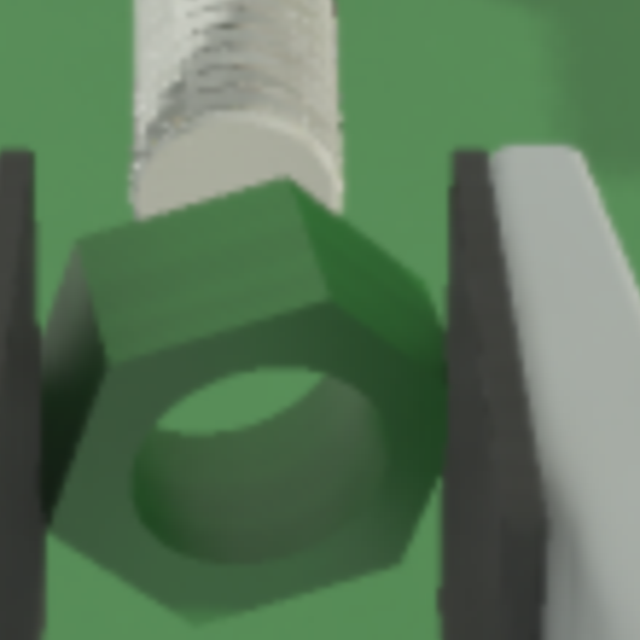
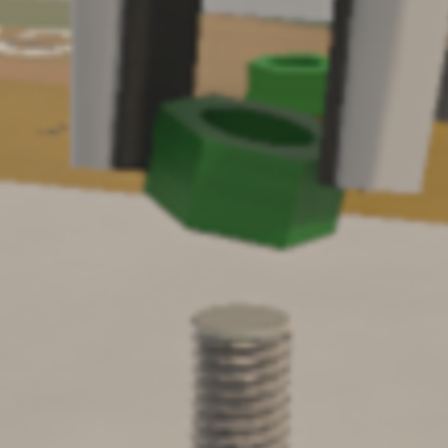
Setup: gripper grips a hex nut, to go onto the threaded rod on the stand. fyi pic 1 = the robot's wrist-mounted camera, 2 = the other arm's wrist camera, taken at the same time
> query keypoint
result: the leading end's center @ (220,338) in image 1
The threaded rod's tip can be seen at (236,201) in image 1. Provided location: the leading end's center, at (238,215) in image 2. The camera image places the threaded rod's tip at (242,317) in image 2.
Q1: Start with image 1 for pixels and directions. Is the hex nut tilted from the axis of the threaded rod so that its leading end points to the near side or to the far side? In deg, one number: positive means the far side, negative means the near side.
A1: 0
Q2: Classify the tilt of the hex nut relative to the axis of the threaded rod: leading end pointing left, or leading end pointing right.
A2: Left
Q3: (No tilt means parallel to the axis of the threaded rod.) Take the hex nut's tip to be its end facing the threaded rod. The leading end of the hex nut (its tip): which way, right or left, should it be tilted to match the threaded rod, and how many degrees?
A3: Right, 11°
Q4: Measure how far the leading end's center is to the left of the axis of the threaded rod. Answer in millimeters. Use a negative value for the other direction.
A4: 0.7
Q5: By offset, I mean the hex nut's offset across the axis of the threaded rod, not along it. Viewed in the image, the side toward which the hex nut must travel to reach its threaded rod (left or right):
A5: Right
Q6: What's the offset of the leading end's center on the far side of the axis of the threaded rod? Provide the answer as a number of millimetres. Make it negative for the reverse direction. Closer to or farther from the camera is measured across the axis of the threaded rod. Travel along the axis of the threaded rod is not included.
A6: 0.0
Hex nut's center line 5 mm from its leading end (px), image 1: (243,413)
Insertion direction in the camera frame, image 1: [0.00, -0.64, 0.77]
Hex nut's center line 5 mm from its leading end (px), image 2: (249,163)
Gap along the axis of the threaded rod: 9.7 mm
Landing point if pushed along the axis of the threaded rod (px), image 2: (235,317)
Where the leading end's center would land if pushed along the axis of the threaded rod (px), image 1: (221,201)
